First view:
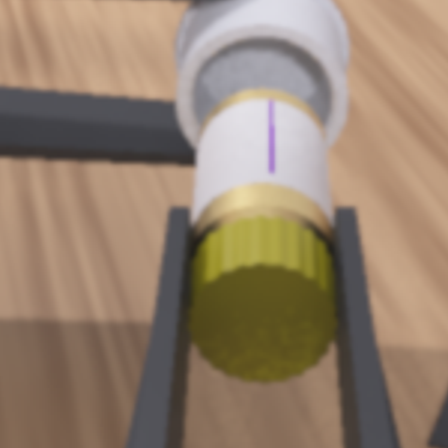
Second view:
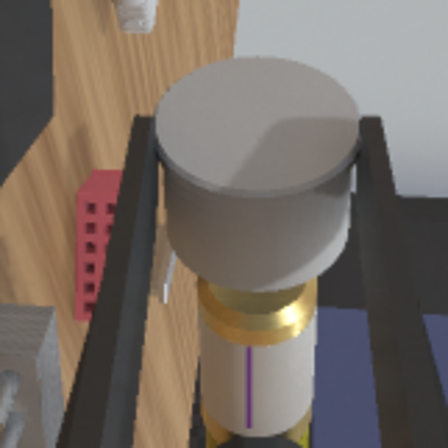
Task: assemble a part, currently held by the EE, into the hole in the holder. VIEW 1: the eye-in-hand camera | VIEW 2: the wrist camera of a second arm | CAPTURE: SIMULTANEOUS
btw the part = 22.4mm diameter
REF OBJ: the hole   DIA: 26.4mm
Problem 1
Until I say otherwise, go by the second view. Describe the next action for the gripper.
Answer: It's lined up and straight, so push it straight in.
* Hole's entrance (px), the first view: (262, 102)
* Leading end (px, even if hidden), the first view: (262, 139)
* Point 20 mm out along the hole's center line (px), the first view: (262, 156)
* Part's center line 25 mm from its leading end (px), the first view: (262, 215)
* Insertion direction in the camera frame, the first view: [0.02, -0.44, 0.90]
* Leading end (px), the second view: (257, 275)
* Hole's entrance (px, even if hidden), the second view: (257, 221)
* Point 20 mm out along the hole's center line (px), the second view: (257, 297)
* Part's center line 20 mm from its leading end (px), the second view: (256, 346)
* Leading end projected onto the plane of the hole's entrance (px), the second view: (257, 221)
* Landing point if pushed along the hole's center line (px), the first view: (262, 102)
